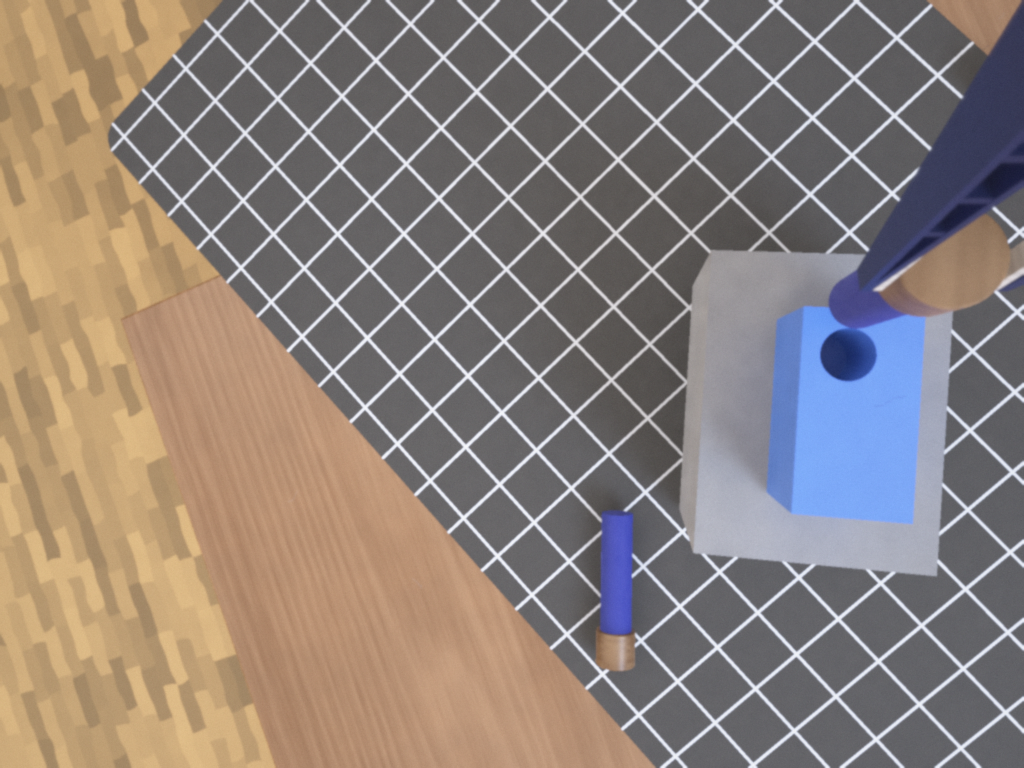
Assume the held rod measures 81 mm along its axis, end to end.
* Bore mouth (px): (848, 354)
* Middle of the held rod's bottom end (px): (857, 301)
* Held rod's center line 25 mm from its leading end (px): (878, 291)
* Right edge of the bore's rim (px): (876, 354)
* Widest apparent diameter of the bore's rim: 57 px
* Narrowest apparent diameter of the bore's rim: 53 px
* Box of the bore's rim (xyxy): [820, 328, 876, 381]
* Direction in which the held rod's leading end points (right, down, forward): [0.21, 0.01, 0.98]

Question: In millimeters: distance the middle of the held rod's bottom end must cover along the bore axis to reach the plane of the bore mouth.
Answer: Hard to tell when looking along the axis: roughly 3 to 31 mm. A side view would help.
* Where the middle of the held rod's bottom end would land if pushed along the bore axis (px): (842, 307)

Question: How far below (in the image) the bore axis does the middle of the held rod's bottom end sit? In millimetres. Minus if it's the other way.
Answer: -15.6

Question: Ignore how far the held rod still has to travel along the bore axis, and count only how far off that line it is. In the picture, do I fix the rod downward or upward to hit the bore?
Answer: Fix it downward in the picture.

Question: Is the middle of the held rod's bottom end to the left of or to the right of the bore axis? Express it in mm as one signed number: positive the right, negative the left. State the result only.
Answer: -1.6

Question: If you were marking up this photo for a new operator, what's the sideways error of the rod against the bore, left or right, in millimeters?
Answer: Left, 1.6 mm

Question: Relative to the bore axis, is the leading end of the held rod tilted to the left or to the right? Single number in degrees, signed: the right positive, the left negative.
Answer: 3

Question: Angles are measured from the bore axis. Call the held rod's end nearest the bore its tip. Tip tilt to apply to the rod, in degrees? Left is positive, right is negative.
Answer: +3°
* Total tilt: 3°
